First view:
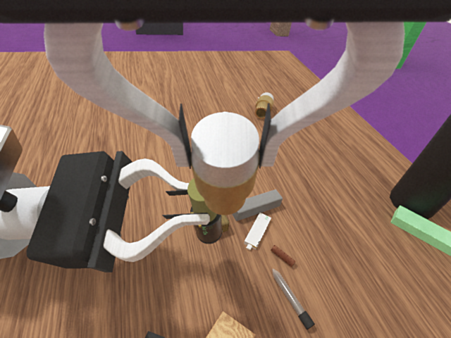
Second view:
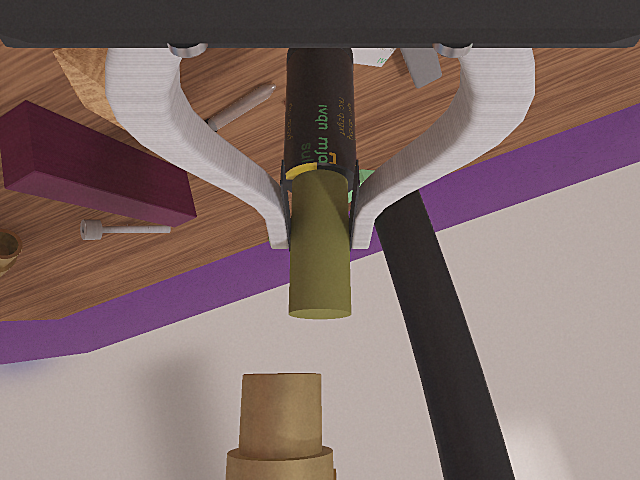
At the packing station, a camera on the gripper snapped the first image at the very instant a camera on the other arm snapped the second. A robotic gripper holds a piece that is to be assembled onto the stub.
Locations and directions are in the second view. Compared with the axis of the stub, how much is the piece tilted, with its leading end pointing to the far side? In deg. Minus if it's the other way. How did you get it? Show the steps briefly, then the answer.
If it were straight, the piece would be seen about 89° from end-on
It's seen about 89° from end-on
Its back end leans 89 - 89 = 0°
Answer: 0

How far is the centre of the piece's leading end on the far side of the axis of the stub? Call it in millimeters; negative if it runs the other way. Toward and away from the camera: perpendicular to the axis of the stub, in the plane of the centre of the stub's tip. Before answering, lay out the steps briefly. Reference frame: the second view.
The second view: leading end at [282, 373], stub at [320, 314]
The first view: leading end at [224, 195], stub at [201, 188]
Let g be the gap along the axis, d the offset away from the second view's camera, and s the offset to the right in the second view
s ≈ -11.3 mm
In the second view it looks 18.6 mm out along the axis: 0.99 g + 0.16 d + 0.01 s = 18.6
In the first view it looks 12.8 mm across the axis (right is positive): 0.96 d + 0.27 s = 12.8
Solving: g = 16.2 mm, d = 16.5 mm
Answer: +16.5

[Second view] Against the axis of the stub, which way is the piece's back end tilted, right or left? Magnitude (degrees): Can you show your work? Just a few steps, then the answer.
Leading end at [282, 373]
20 mm back along its center line: [280, 444]
If it were straight, that would be at [280, 444]
The difference has a component of 0.8 px right
At about 3.33 px/mm, that's 0.8 / 3.33 = 0.2 mm
Its back end leans asin(0.2 / 20) = 1° that way, so its leading end points left
Answer: right, 1 degree
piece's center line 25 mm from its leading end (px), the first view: [224, 174]
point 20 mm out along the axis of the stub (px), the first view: [198, 173]
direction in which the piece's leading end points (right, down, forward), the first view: [0.00, 0.50, 0.87]
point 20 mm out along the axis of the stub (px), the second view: [320, 386]
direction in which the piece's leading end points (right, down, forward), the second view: [-0.01, -0.94, 0.34]
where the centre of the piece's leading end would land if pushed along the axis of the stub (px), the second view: [283, 322]
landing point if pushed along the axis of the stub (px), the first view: [224, 205]
